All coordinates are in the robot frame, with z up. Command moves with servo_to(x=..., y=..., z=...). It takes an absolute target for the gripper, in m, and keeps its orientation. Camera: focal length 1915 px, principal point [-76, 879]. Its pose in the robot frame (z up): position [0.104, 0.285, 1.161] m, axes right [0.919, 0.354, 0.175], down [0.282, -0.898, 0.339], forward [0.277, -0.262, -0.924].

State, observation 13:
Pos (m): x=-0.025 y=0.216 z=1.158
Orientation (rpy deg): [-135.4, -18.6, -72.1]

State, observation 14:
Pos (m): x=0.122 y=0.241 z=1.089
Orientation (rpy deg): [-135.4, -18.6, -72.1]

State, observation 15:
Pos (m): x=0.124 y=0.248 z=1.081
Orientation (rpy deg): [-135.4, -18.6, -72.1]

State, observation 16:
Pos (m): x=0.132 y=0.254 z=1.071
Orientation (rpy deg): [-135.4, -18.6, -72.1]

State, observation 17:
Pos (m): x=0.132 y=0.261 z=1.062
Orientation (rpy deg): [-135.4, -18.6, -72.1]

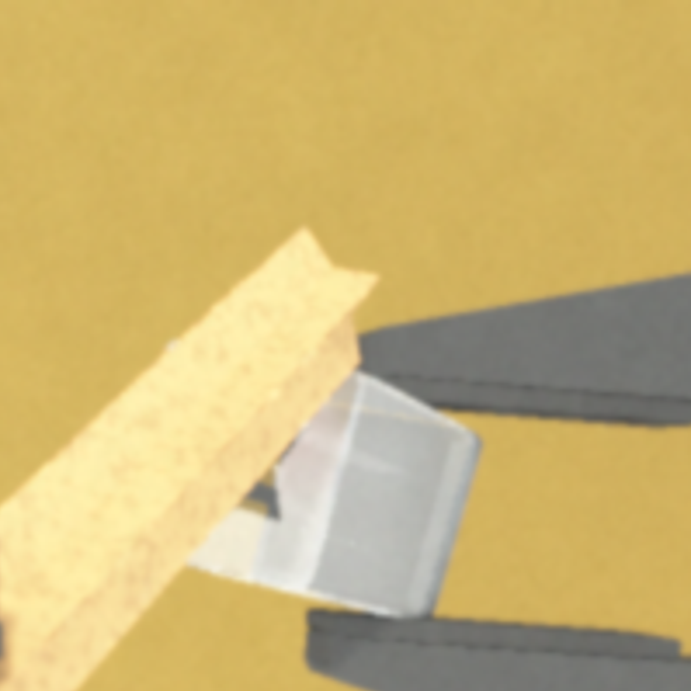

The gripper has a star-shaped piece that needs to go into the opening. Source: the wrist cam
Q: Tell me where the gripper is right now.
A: x=0.132 y=0.261 z=1.062
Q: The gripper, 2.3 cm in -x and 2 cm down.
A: servo_to(x=0.109, y=0.261, z=1.042)
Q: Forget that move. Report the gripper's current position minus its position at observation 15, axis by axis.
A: x=0.008 y=0.013 z=-0.019
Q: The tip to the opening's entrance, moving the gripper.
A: servo_to(x=0.134, y=0.247, z=1.054)
